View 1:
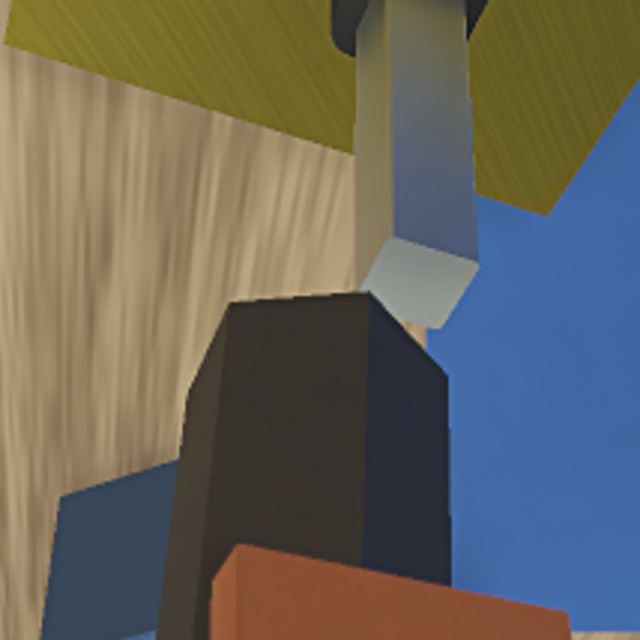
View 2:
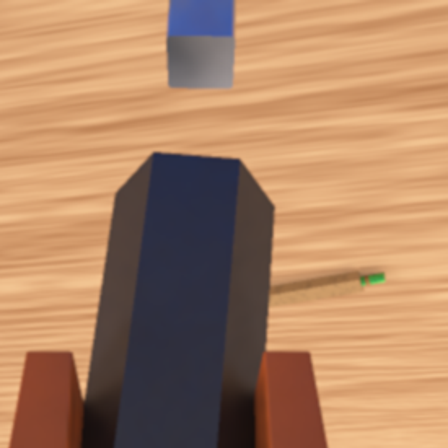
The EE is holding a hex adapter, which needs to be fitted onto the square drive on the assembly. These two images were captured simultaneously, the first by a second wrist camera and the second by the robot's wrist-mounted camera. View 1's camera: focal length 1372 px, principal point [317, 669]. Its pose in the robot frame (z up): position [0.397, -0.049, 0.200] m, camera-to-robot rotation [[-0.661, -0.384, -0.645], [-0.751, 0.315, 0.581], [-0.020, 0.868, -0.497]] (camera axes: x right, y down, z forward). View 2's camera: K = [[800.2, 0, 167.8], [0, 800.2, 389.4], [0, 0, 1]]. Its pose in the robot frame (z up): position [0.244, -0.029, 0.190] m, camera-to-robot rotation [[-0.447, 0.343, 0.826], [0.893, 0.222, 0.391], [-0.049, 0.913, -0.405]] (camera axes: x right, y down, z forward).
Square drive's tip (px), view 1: [415, 284]
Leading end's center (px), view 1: [316, 382]
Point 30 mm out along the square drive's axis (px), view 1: [420, 541]
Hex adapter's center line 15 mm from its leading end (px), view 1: [308, 513]
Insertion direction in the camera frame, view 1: [0.02, -0.87, 0.50]
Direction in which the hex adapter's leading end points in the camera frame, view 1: [0.04, -0.83, 0.55]
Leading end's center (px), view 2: [194, 197]
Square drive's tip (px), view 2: [200, 63]
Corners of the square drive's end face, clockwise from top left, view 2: [165, 35], [235, 36], [232, 88], [168, 88]
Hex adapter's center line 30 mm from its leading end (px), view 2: [174, 389]
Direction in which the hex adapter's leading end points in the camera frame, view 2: [0.10, -0.93, 0.36]
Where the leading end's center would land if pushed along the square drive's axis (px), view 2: [198, 113]
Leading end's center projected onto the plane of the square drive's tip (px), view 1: [319, 254]
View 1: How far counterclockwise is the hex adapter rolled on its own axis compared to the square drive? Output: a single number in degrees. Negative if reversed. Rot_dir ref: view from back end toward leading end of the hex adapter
-2
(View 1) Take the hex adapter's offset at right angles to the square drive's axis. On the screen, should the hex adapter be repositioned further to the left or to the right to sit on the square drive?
It should be repositioned further to the right.
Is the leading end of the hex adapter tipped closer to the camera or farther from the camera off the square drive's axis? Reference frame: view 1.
Farther
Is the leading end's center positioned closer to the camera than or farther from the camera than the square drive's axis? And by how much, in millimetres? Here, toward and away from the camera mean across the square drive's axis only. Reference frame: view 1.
Closer, 3.9 mm
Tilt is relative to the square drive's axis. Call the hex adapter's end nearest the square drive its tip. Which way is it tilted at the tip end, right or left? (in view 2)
right
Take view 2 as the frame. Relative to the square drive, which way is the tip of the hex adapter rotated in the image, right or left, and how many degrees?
Right, 3 degrees
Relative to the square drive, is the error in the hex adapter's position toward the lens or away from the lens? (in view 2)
Away from the lens
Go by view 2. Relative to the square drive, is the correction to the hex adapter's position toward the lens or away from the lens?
Toward the lens
